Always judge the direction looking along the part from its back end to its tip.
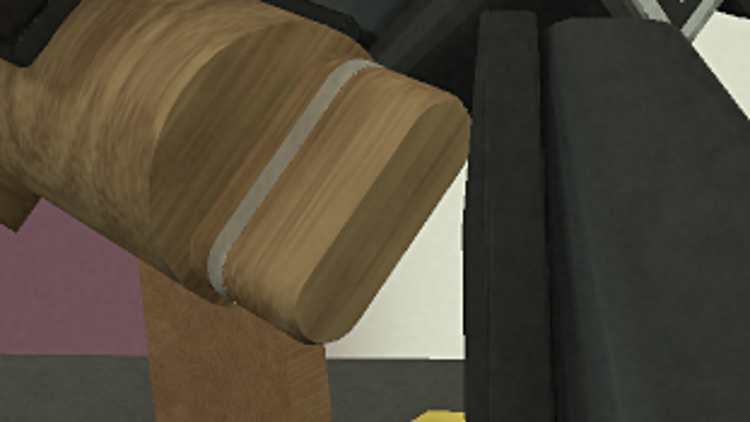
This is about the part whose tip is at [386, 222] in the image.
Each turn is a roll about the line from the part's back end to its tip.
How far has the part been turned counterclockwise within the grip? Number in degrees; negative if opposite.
-4
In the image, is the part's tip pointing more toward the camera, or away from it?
toward
